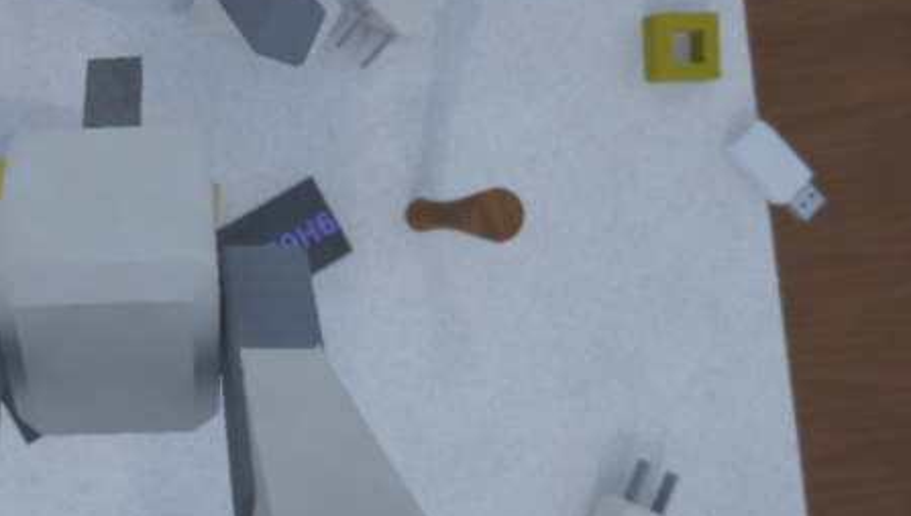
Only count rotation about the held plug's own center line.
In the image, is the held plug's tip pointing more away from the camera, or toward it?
Away
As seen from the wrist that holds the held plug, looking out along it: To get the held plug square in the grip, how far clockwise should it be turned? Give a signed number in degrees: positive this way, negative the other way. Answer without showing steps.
+5
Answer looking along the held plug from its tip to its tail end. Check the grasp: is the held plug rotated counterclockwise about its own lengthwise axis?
No
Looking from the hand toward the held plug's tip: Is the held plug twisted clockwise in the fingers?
No
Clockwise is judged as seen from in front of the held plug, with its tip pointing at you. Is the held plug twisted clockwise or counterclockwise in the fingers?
Clockwise
